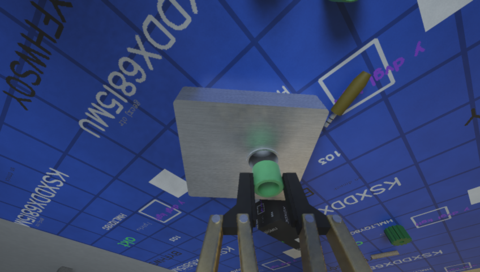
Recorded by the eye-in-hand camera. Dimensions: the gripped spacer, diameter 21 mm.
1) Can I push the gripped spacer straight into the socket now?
Yes. It's lined up and straight, so push it straight in.
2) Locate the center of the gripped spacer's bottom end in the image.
[265, 170]
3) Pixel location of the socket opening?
[263, 161]
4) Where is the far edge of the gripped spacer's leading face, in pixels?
[267, 178]
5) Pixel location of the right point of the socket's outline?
[278, 159]
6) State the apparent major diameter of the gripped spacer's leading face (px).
27 px
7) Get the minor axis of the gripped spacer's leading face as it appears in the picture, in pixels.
18 px
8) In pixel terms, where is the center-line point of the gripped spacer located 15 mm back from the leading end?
[268, 186]
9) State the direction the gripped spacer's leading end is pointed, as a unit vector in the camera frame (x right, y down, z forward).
[0.00, -0.61, 0.79]
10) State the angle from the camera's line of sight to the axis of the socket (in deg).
45.8 degrees
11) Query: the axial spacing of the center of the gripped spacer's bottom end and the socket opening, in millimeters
8.9 mm
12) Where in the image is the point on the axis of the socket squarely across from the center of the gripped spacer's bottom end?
[264, 170]
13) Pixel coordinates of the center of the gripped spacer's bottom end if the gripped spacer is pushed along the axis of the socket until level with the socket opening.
[264, 161]
